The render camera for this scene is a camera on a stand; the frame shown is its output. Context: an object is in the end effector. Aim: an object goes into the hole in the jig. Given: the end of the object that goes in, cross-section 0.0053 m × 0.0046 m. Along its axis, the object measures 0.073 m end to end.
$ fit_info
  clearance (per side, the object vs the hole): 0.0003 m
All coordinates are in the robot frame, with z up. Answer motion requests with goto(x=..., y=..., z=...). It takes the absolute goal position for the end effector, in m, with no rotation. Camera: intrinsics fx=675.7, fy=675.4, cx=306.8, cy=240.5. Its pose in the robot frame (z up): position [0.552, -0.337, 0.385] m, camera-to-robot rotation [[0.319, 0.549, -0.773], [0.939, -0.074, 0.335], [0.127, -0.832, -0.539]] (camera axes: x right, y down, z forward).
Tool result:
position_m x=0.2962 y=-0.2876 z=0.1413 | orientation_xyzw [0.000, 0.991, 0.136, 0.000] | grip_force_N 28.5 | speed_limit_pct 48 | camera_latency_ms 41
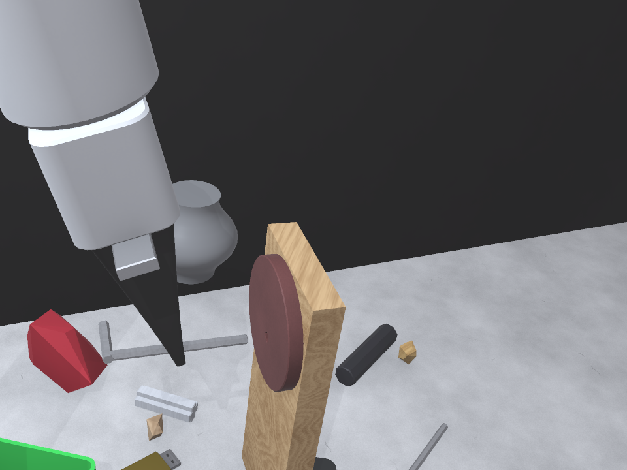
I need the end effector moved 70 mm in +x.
goto(x=0.3662, y=-0.2876, z=0.1413)
